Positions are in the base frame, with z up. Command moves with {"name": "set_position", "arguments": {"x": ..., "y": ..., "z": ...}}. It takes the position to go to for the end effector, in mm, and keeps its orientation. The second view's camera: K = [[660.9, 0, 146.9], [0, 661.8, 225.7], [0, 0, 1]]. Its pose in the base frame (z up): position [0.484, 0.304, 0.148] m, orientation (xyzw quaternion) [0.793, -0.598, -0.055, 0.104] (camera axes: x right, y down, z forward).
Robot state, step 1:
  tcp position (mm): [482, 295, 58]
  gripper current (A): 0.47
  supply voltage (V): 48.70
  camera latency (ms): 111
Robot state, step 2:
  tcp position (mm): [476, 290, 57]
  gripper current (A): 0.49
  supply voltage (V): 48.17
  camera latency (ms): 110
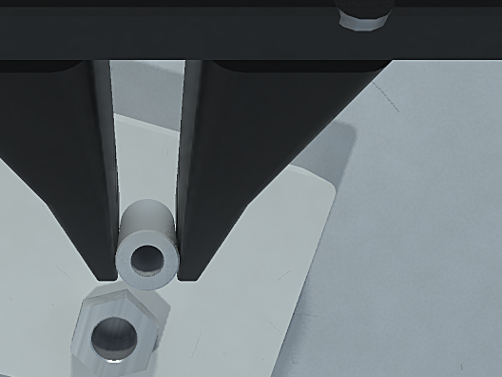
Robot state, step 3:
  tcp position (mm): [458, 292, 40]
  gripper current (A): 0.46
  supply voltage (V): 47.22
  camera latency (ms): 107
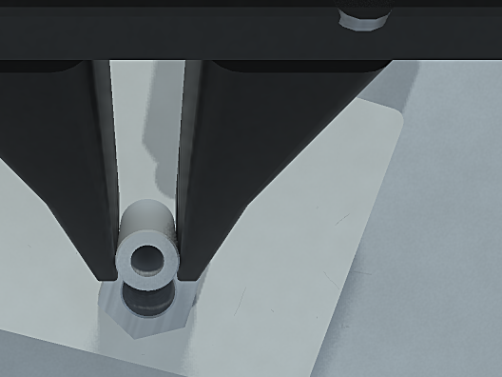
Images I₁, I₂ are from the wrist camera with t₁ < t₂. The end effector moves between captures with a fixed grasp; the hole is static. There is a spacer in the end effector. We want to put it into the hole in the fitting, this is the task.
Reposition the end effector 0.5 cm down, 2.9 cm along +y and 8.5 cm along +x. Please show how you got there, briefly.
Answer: Now at [458, 292, 40]
Move by [85, 29, -5]
x: 458 + 85 = 543
y: 292 + 29 = 321
z: 40 - 5 = 35
So: {"name": "set_position", "arguments": {"x": 543, "y": 321, "z": 35}}

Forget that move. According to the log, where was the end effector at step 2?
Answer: [476, 290, 57]
